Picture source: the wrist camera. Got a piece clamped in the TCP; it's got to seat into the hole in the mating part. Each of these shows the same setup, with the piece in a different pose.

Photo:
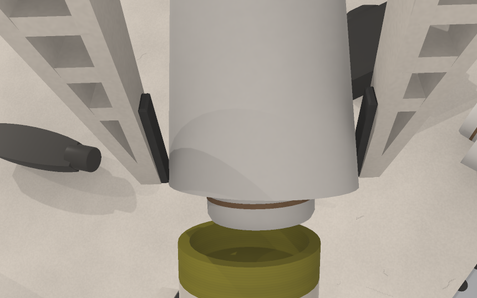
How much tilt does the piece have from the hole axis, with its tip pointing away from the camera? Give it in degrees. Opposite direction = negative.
0
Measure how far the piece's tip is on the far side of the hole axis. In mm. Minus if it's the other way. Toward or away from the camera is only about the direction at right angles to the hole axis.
+3
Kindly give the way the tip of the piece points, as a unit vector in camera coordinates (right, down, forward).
[0.03, 0.98, 0.19]

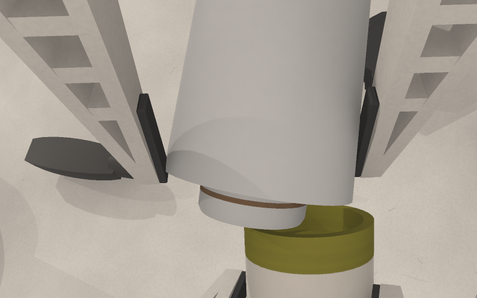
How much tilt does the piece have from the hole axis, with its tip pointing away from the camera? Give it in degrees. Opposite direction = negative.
-1
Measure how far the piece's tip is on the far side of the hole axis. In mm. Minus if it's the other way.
-9
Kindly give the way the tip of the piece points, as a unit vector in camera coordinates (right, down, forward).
[-0.14, 0.98, 0.15]

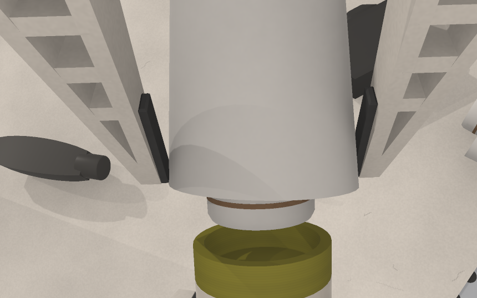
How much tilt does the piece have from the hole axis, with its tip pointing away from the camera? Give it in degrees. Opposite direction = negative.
0
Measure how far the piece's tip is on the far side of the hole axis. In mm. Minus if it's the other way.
0
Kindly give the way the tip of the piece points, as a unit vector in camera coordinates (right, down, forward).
[0.03, 0.98, 0.19]

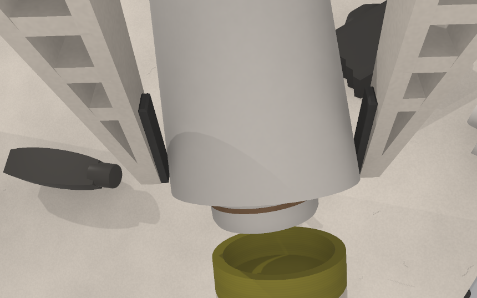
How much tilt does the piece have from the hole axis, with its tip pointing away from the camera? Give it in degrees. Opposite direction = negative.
+2
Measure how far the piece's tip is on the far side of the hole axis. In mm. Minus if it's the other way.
-2
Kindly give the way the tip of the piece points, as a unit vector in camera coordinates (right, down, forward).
[0.13, 0.96, 0.25]

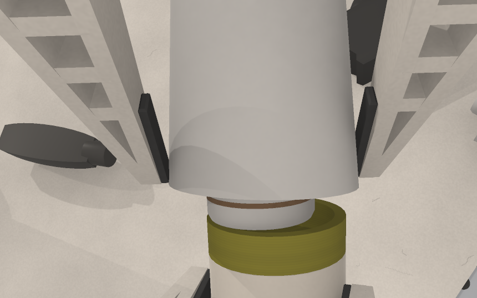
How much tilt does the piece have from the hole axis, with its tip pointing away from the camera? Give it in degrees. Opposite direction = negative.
0
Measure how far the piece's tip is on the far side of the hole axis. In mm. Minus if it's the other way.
-1
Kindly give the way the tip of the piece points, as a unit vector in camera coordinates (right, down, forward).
[0.03, 0.98, 0.19]

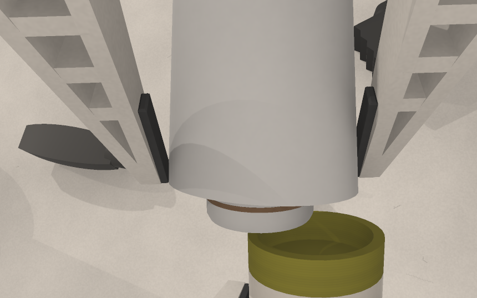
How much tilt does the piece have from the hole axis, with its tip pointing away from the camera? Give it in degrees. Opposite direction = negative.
+2
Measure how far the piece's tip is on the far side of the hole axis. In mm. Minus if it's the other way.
-2
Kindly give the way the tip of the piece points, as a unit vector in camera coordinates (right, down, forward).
[0.00, 0.97, 0.25]

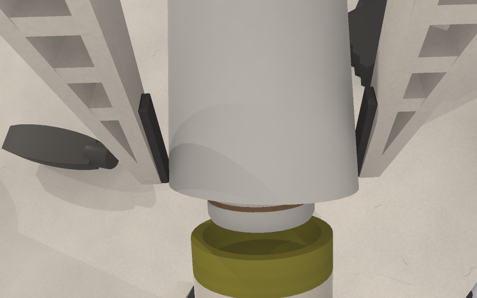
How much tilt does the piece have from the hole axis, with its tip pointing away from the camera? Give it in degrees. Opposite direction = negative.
+2
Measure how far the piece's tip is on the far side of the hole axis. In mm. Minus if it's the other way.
+3
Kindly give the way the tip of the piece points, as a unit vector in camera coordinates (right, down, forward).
[0.03, 0.97, 0.24]

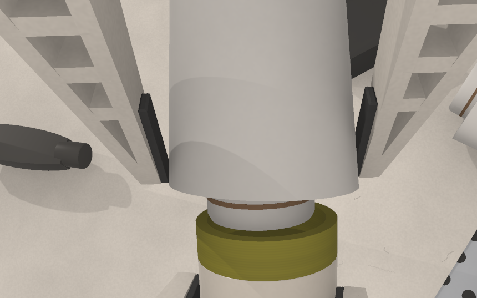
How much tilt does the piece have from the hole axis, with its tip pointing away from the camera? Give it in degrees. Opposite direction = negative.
0
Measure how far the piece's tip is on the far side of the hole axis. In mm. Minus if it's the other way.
+1
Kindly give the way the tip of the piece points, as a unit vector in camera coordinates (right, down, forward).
[0.03, 0.98, 0.20]
